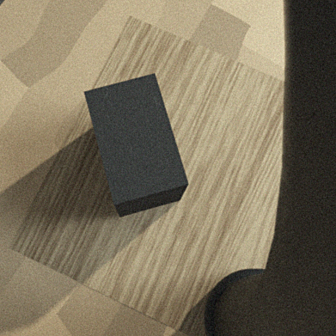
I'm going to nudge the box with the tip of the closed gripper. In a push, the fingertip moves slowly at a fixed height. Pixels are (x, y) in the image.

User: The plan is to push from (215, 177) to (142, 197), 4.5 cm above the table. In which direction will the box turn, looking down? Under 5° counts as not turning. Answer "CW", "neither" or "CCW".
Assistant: CW
